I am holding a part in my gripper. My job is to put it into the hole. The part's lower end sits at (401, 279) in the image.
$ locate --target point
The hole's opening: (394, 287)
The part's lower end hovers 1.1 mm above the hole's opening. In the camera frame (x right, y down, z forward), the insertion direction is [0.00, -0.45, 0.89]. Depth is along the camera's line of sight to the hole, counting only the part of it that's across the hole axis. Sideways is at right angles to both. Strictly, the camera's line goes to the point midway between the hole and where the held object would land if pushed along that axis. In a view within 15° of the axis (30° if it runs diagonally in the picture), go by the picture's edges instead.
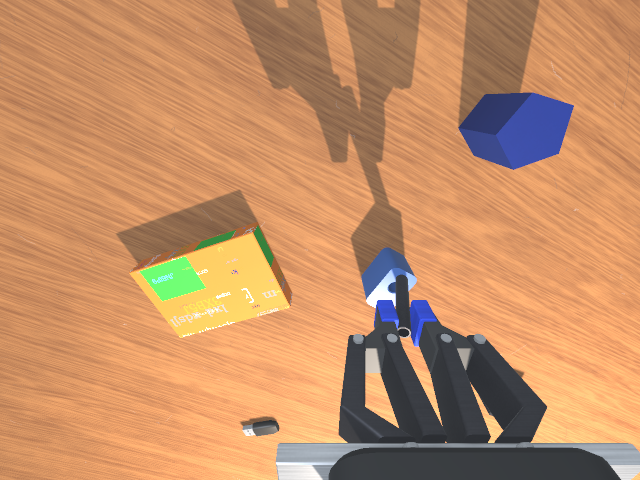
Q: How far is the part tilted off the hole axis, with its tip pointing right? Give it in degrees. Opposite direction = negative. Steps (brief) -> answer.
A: Tip at (401, 279)
30 mm back along its center line: (402, 310)
If it were straight, that would be at (415, 311)
The difference has a component of 12.0 px left
At about 1.84 px/mm, that's 12.0 / 1.84 = 6.5 mm
Its back end leans asin(6.5 / 30) = 13° that way, so its tip points right
So: +13
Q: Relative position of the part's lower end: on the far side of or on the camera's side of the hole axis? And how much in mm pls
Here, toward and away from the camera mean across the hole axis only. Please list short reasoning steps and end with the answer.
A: Tip at (401, 279), hole at (394, 287)
Gap along the axis ≈ 1.1 mm
Pushed straight in, it lands at (401, 278)
Its miss has a component of 6.2 px towards the camera
Scale that way ≈ 1.22 px/mm
Offset = 6.2 / 1.22 = 5.1 mm
So: Camera's side, 5.1 mm
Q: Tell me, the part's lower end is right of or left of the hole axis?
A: Right
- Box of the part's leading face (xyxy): [395, 274, 407, 284]
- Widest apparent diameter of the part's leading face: 12 px
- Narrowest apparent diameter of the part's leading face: 10 px
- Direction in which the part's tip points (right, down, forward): [0.24, -0.45, 0.86]
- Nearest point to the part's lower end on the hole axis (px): (395, 288)
